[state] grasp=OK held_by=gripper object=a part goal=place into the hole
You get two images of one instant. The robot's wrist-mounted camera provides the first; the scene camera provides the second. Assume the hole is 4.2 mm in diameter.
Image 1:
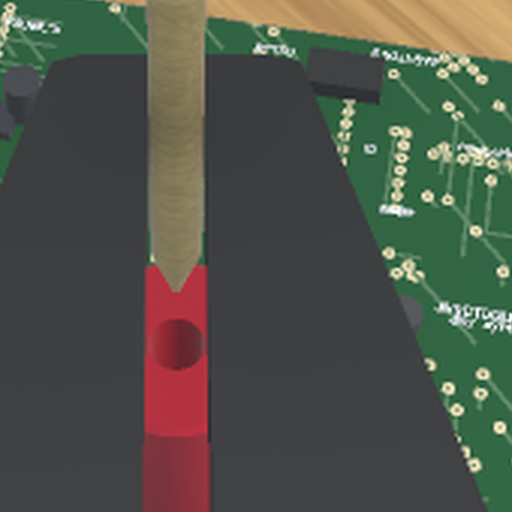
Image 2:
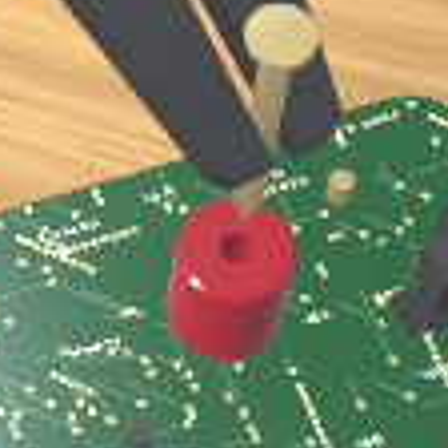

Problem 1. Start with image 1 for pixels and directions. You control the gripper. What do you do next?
It's lined up and straight, so slide it straight in.
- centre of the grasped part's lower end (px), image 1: (176, 289)
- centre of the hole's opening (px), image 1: (176, 344)
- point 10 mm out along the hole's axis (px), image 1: (176, 271)
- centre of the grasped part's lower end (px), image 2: (244, 217)
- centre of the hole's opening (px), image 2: (236, 248)
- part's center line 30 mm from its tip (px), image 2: (272, 80)
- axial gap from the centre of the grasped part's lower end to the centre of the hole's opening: 7.4 mm
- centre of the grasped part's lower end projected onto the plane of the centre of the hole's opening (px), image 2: (237, 249)
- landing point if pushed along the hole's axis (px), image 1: (176, 342)
